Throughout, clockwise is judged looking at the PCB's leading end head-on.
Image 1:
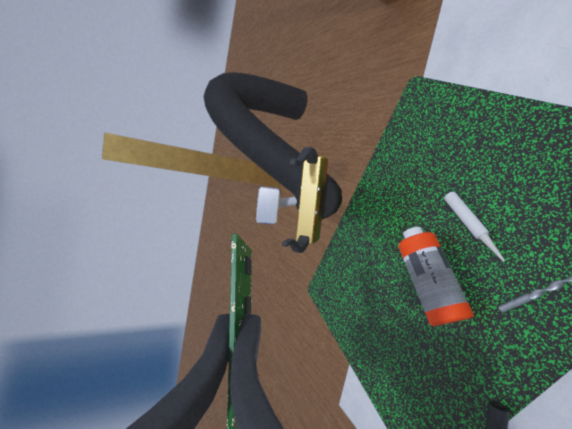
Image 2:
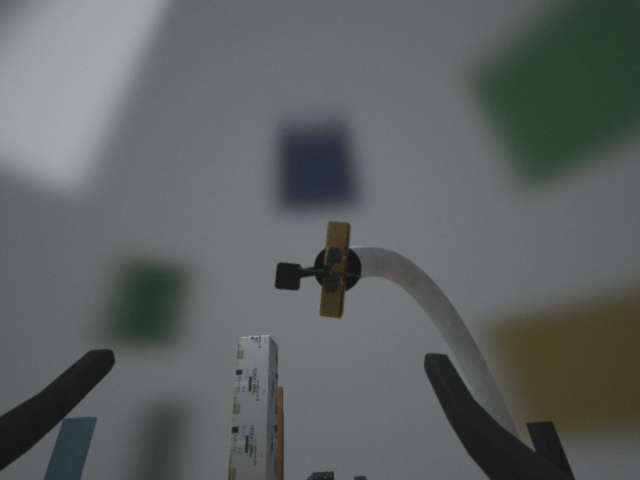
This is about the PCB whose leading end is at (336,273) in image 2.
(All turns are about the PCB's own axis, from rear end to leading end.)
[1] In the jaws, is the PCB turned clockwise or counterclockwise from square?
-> Clockwise
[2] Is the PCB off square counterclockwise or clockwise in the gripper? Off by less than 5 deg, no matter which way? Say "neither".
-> neither
